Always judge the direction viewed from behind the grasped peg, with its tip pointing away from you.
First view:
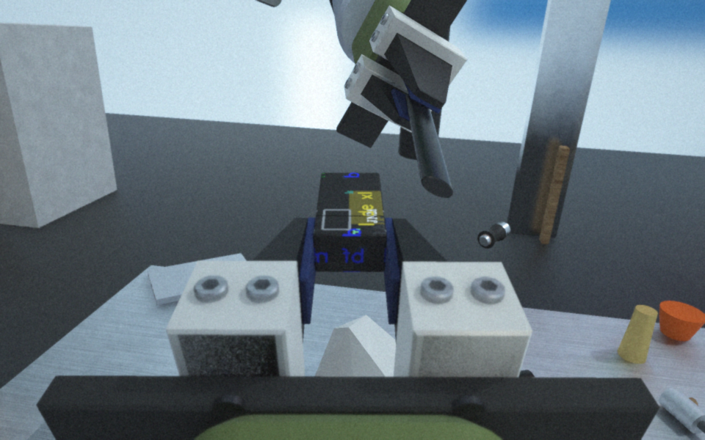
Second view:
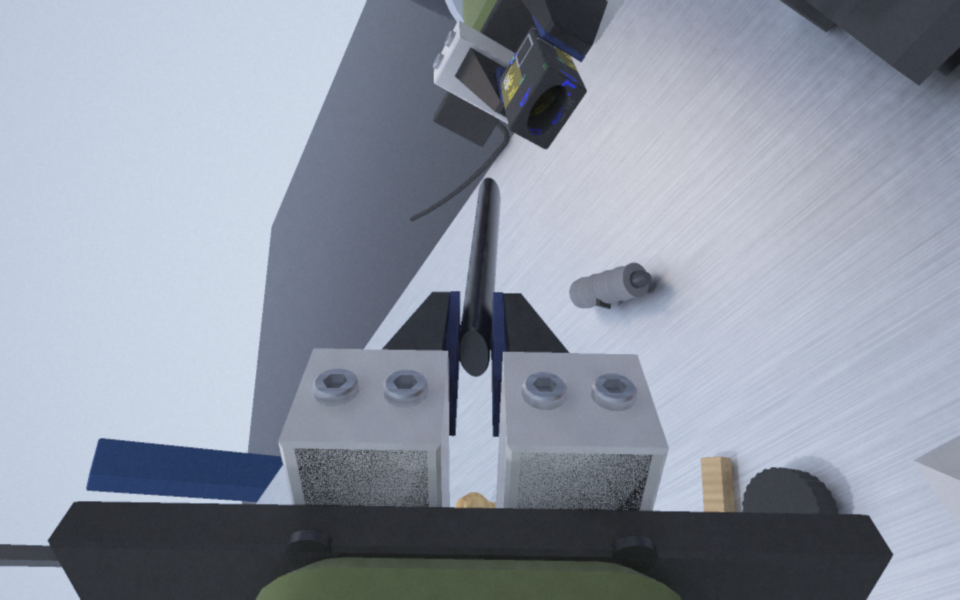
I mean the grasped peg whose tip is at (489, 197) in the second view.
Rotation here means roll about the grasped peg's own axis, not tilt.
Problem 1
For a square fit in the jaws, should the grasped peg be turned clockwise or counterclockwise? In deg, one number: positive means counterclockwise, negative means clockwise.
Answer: -4

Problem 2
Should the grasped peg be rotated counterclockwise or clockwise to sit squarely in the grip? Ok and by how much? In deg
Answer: clockwise, 4°

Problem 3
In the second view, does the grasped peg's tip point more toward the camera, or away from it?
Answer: away
